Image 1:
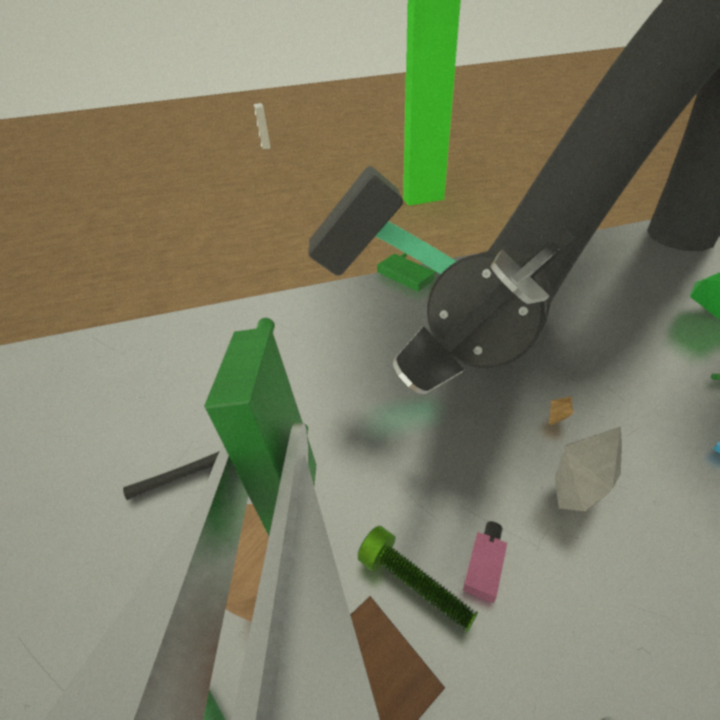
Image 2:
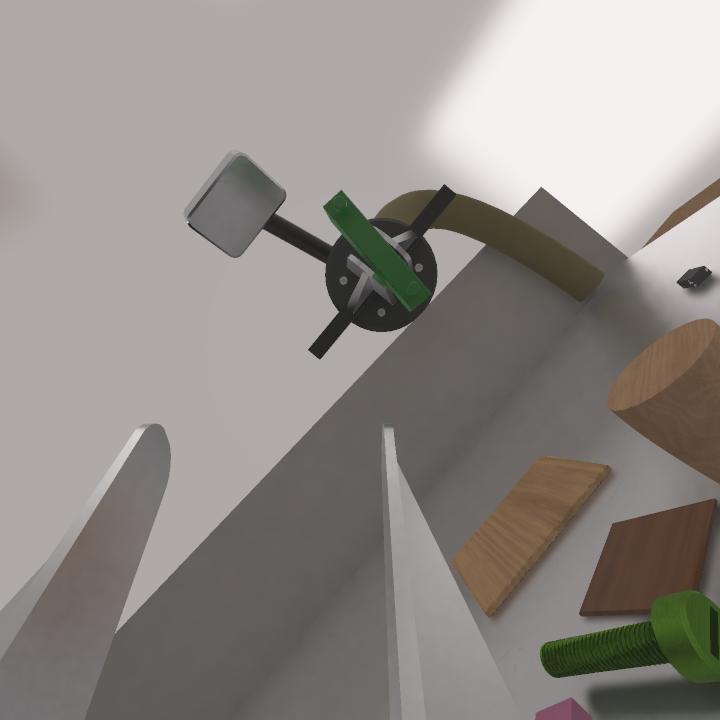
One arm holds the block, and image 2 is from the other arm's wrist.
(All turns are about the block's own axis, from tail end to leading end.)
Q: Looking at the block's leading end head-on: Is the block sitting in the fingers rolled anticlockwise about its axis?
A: no

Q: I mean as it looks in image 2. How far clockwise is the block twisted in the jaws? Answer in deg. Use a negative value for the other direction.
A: 9

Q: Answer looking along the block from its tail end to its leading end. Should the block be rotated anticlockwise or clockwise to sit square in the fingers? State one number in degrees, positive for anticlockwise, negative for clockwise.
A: -9

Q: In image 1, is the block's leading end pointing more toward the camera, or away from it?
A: away

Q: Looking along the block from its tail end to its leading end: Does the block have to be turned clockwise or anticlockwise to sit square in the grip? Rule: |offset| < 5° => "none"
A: clockwise
